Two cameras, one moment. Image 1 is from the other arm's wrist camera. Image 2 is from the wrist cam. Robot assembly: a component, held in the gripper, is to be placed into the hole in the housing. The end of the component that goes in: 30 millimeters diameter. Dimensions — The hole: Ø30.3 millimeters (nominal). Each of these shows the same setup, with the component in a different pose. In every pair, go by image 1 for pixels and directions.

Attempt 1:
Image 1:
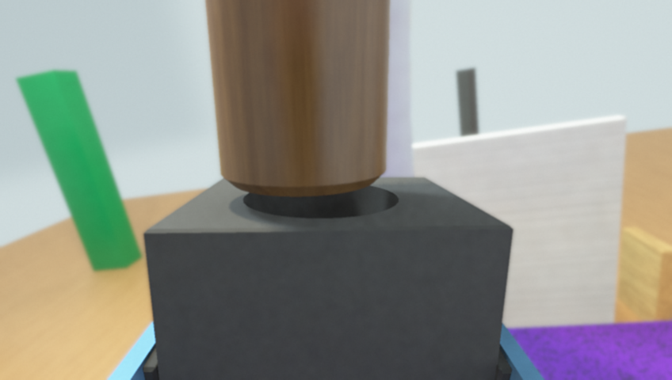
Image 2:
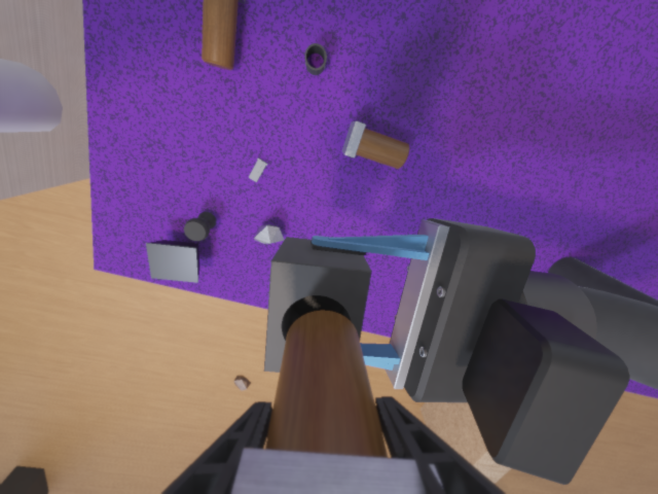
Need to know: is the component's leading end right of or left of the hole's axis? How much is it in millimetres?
Left, 3.1 mm

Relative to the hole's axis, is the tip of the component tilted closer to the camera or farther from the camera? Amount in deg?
Farther, 1°

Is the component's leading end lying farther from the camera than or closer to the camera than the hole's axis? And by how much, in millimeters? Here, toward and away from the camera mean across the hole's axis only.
Closer, 2.9 mm
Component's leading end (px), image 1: [305, 178]
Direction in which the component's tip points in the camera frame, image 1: [0.01, 0.97, 0.23]

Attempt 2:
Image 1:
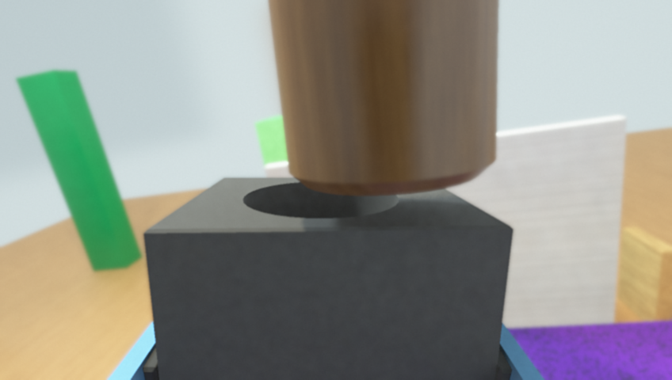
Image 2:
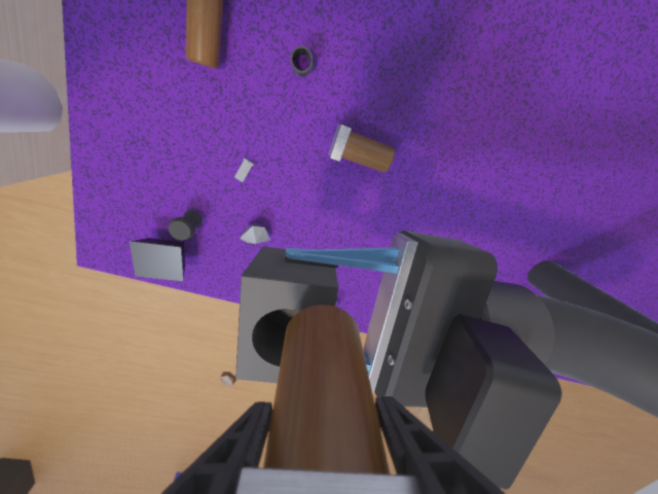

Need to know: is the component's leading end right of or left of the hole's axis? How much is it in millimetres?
Right, 11.4 mm

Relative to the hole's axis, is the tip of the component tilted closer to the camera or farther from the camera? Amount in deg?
Farther, 1°

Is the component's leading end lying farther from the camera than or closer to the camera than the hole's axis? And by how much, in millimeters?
Closer, 13.9 mm
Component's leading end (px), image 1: [388, 173]
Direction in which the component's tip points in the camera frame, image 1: [0.09, 0.97, 0.22]

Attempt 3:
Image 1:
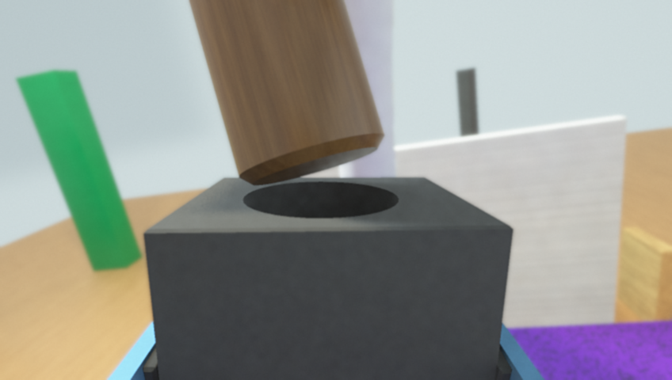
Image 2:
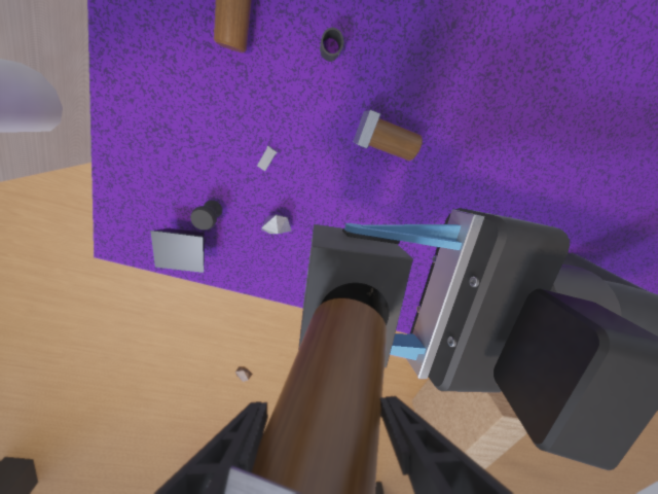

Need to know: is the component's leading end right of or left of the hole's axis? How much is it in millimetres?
Left, 1.1 mm

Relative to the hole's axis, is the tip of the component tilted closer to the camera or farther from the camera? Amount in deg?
Closer, 14°

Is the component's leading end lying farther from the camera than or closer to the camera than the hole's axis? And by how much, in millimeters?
Farther, 2.3 mm
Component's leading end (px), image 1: [315, 167]
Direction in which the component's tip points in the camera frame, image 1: [0.28, 0.96, -0.03]

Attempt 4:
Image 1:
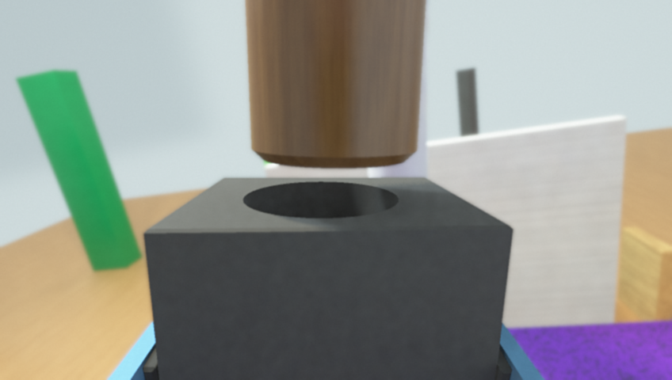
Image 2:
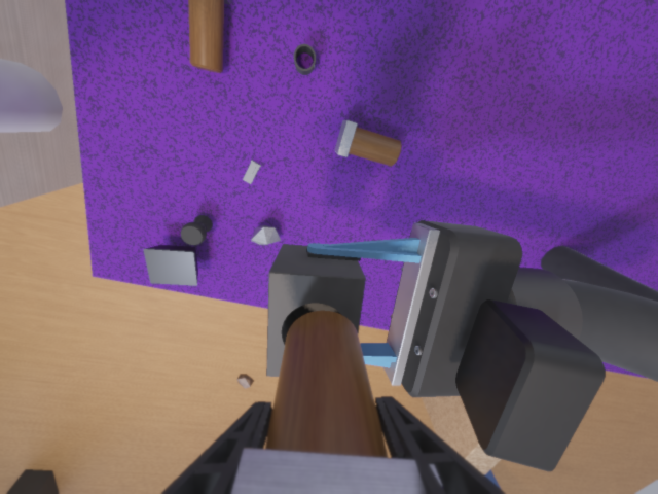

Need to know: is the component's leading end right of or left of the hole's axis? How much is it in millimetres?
Right, 2.4 mm

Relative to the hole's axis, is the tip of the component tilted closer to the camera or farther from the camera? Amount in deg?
0°

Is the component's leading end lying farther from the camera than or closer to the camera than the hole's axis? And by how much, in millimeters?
Closer, 2.9 mm
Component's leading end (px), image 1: [334, 158]
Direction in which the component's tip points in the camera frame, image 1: [-0.01, 0.98, 0.20]

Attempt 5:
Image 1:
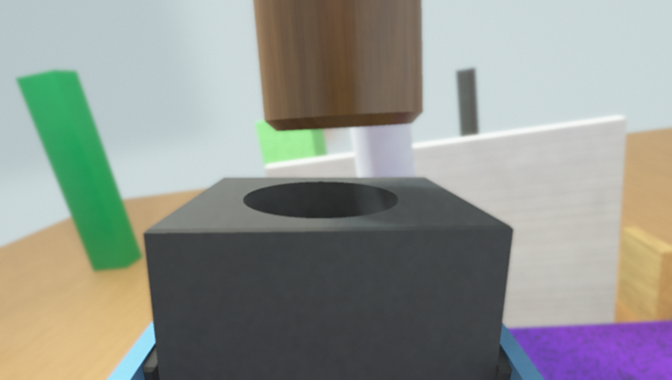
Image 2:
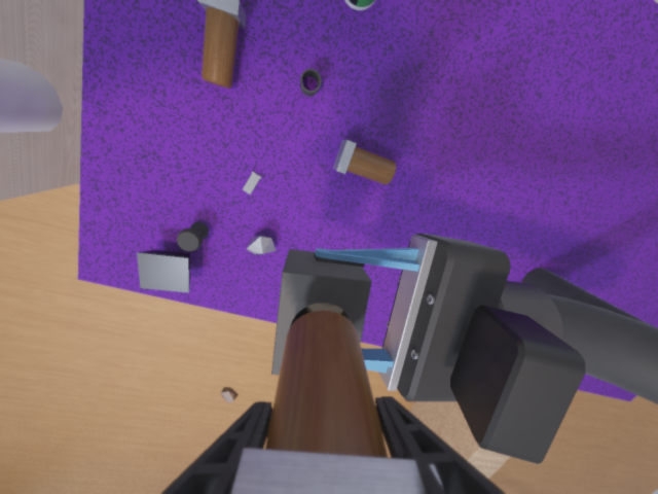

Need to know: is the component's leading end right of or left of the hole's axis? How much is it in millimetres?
Right, 4.3 mm

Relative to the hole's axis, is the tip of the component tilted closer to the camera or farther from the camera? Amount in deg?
Closer, 2°

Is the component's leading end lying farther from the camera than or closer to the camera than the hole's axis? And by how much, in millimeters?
Farther, 1.1 mm
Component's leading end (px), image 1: [343, 127]
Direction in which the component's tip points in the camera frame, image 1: [0.06, 0.98, 0.18]

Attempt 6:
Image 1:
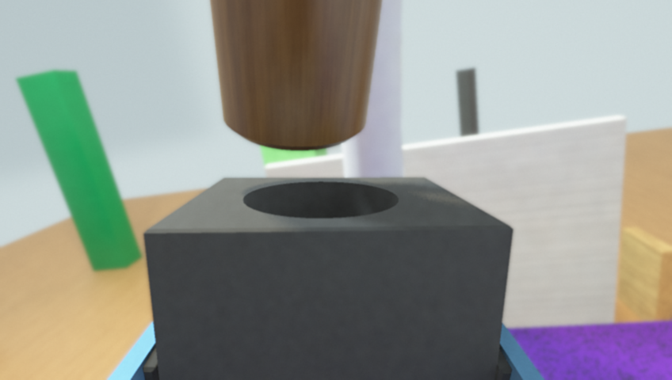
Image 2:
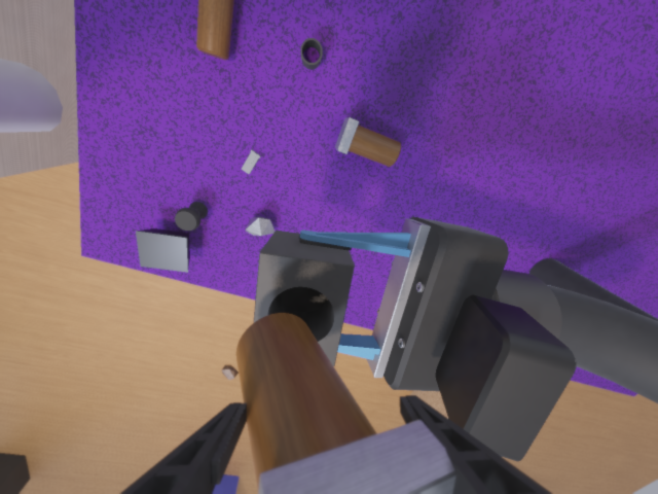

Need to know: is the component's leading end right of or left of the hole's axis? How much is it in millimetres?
Left, 5.1 mm

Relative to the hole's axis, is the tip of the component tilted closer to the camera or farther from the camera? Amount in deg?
Farther, 22°

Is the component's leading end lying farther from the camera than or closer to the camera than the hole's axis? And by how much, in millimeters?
Farther, 9.6 mm
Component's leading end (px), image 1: [296, 123]
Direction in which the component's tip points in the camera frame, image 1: [-0.08, 0.83, 0.55]
